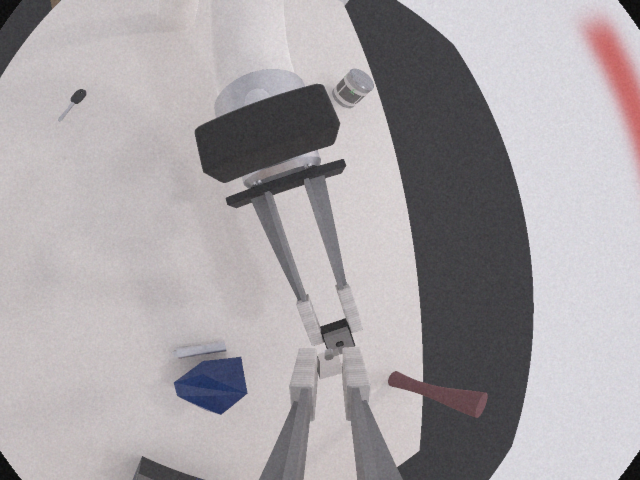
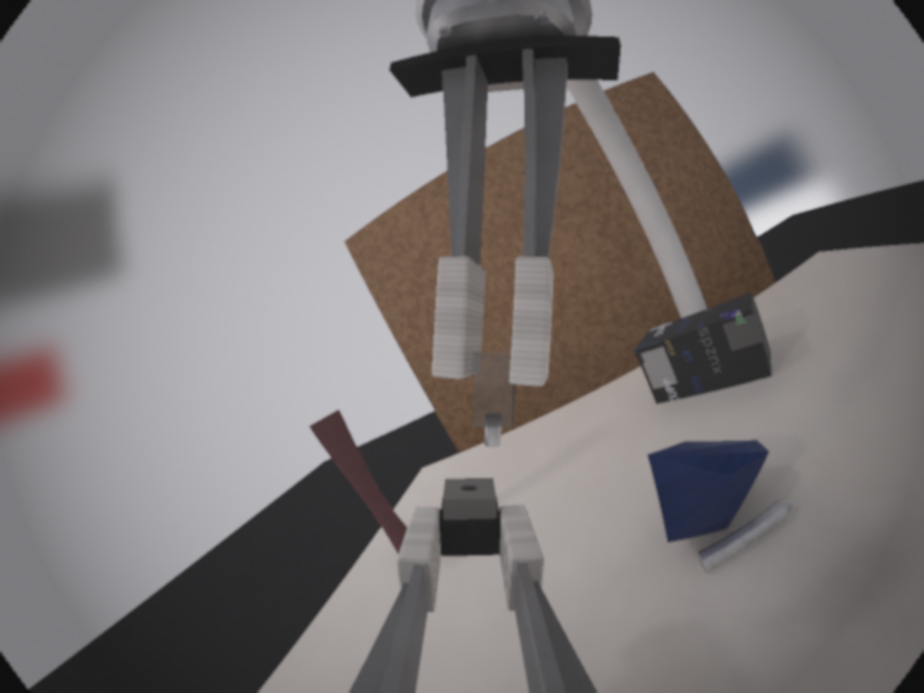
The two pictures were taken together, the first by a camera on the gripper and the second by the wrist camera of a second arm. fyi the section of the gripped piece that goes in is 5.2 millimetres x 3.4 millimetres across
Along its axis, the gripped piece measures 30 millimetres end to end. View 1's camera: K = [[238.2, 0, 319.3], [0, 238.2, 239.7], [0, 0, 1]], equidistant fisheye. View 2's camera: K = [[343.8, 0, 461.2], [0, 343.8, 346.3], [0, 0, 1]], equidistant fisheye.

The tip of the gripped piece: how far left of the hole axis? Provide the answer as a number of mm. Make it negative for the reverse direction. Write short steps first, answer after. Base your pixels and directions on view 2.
Tip at [492, 445], hole at [469, 487]
Gap along the axis ≈ 18.3 mm
Pushed straight in, it lands at [492, 494]
Its miss has a component of 23.1 px right
Scale that way ≈ 2.93 px/mm
Offset = 23.1 / 2.93 = 7.9 mm
Answer: -7.9

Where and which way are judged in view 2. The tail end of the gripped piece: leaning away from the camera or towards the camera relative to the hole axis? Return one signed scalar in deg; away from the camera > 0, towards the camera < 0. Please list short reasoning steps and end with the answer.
If it were straight, the gripped piece would be seen about 69° from end-on
It's seen about 66° from end-on
Its tail end leans 69 - 66 = 3° towards the camera, so its tip points away from the camera
Answer: -3

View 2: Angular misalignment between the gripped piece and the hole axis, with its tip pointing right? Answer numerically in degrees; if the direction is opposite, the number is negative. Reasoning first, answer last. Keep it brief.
Tip at [492, 445]
20 mm back along its center line: [493, 384]
If it were straight, that would be at [492, 383]
The difference has a component of 1.2 px right
At about 3.28 px/mm, that's 1.2 / 3.28 = 0.4 mm
Its tail end leans asin(0.4 / 20) = 1° that way, so its tip points left
Answer: -1

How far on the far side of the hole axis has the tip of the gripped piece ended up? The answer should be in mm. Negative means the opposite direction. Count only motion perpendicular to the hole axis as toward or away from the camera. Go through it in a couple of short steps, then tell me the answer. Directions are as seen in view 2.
View 2: tip at [492, 445], hole at [469, 487]
View 1: tip at [328, 351], hole at [339, 344]
Let g be the gap along the axis, d the offset away from view 2's camera, and s the offset to the right in view 2
s ≈ 7.9 mm
In view 2 it looks 13.6 mm out along the axis: 0.89 g + 0.46 d - 0.02 s = 13.6
In view 1 it looks 2.5 mm out along the axis: 0.4 g + 0.92 d + 0.01 s = 2.5
Solving: g = 18.2 mm, d = -5.3 mm
Answer: -5.3

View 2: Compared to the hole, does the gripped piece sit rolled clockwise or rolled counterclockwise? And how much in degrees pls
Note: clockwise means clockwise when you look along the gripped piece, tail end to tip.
Unclear from this view: somewhere between 29 degrees clockwise and 6 degrees counterclockwise. A closer look or another angle would help.

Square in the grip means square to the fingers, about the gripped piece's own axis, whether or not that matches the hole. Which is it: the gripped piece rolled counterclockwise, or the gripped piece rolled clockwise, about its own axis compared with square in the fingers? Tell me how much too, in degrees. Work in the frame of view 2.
Unclear from this view: somewhere between 3 degrees counterclockwise and 38 degrees counterclockwise. A closer look or another angle would help.

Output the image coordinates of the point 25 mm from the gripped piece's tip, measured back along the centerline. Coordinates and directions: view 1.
[329, 367]

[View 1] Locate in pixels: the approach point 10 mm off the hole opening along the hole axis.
[341, 349]

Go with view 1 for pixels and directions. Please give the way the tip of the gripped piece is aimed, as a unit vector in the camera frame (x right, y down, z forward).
[0.01, 0.10, 0.99]

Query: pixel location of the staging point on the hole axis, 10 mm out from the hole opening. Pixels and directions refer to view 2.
[468, 462]

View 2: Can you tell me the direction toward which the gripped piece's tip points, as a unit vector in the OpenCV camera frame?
[0.01, 0.99, 0.14]

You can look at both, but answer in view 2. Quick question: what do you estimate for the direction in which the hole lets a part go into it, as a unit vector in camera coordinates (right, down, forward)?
[0.02, 1.00, 0.07]

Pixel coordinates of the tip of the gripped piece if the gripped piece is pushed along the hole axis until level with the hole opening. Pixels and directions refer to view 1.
[326, 340]
